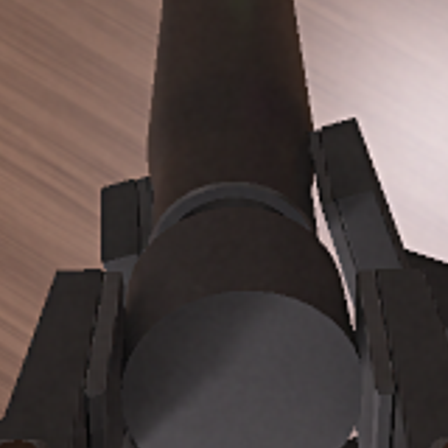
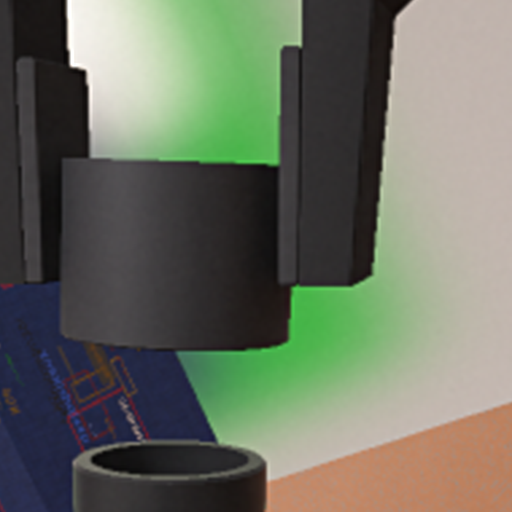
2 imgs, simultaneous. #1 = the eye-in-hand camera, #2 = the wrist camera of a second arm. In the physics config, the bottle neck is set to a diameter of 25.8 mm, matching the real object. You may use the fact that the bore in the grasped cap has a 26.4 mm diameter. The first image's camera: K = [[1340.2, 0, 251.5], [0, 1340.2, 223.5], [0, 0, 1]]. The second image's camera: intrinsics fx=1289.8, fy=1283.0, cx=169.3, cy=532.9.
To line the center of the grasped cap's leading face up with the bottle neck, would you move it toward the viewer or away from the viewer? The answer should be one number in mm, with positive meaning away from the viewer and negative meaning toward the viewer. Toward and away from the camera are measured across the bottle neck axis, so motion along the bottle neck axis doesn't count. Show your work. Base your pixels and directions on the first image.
The first image: leading end at (235, 303), bottle neck at (234, 260)
The second image: leading end at (174, 336), bottle neck at (169, 458)
Let g be the gap along the axis, d the offset away from the first image's camera, and s the offset to the right in the first image
s ≈ 0.0 mm
In the first image it looks 5.8 mm out along the axis: 0.49 g + 0.87 d = 5.8
In the second image it looks 16.1 mm out along the axis: 0.98 g - 0.2 d - 0.06 s = 16.1
Solving: g = 16.0 mm, d = -2.3 mm
So: 2.3
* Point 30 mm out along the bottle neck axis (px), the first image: (236, 375)
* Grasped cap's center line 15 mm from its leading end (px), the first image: (240, 363)
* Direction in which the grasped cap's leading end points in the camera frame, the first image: [-0.06, -0.46, 0.88]
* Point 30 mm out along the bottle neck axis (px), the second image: (169, 227)
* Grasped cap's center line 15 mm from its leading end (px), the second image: (178, 219)
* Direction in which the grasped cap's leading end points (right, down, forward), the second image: [-0.03, 0.96, 0.27]
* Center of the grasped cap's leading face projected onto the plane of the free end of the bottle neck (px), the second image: (174, 455)
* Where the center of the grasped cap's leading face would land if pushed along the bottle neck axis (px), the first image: (233, 246)

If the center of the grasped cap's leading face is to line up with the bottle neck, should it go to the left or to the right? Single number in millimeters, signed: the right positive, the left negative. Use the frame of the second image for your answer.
-0.7
